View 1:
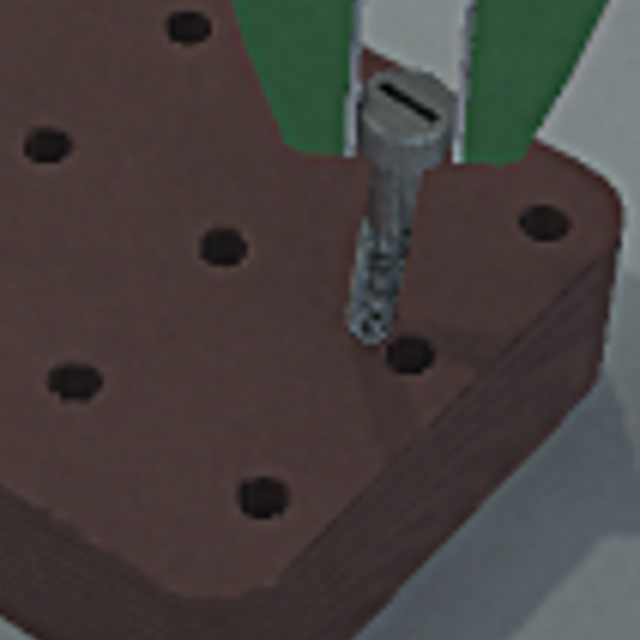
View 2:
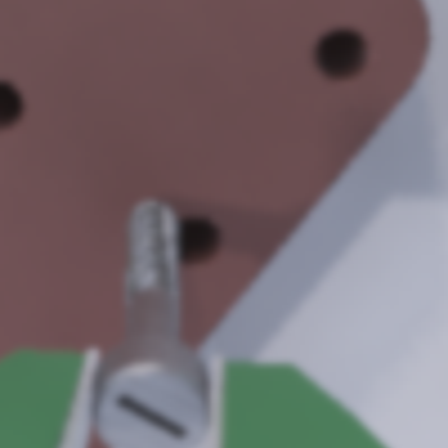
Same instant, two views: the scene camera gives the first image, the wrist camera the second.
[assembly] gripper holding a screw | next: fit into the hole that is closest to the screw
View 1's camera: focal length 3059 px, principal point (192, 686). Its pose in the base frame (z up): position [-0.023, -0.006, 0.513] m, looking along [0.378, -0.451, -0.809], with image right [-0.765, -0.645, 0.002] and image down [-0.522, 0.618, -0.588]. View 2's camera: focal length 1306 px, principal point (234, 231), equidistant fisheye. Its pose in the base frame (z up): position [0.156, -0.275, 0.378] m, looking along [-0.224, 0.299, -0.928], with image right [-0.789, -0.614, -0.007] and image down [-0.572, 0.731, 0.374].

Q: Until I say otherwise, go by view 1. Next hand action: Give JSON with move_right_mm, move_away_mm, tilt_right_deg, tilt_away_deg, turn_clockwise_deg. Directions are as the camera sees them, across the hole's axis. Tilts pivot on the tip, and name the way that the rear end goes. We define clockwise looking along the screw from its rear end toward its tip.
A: {"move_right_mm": 5.3, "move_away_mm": -3.0, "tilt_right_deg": -4, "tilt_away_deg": 5, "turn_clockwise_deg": 0}
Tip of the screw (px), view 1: (369, 324)
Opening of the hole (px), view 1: (409, 353)
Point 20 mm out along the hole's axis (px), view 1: (419, 241)
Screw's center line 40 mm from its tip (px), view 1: (407, 109)
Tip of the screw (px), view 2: (152, 222)
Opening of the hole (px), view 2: (195, 242)
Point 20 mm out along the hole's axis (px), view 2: (189, 311)
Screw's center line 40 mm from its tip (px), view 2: (152, 409)
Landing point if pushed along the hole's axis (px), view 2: (153, 217)
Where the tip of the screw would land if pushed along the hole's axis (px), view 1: (368, 333)
